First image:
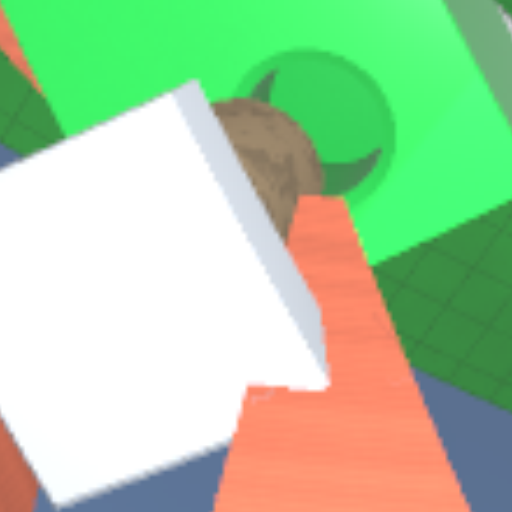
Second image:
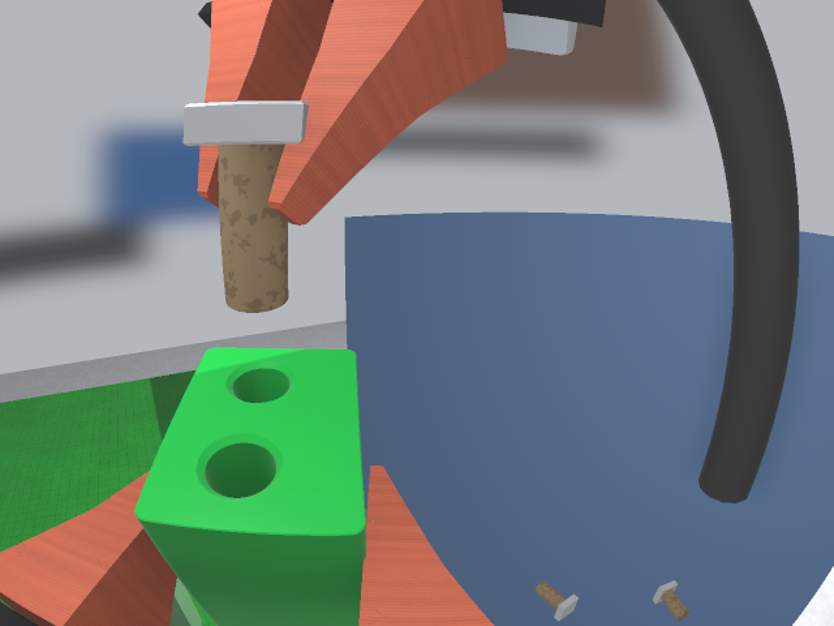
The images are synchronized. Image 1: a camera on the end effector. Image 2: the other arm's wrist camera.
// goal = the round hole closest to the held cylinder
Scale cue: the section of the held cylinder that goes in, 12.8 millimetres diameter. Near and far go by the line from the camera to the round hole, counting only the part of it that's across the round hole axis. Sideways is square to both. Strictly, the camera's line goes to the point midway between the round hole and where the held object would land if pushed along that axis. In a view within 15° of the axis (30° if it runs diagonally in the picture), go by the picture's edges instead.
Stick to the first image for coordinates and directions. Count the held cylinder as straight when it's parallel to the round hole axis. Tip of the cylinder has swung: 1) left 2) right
2
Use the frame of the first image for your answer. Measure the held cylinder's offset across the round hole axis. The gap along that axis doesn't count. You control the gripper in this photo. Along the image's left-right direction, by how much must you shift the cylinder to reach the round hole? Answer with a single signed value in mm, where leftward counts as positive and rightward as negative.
-2.3 mm
